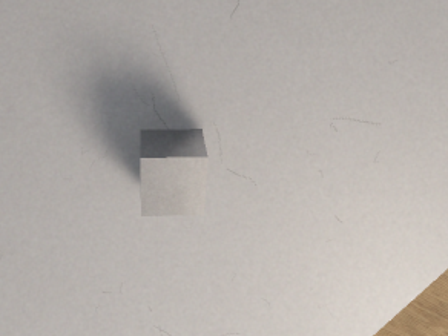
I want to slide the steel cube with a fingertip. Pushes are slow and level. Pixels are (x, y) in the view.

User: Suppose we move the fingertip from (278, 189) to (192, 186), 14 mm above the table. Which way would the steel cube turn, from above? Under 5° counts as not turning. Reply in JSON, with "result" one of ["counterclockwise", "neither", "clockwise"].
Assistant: {"result": "clockwise"}
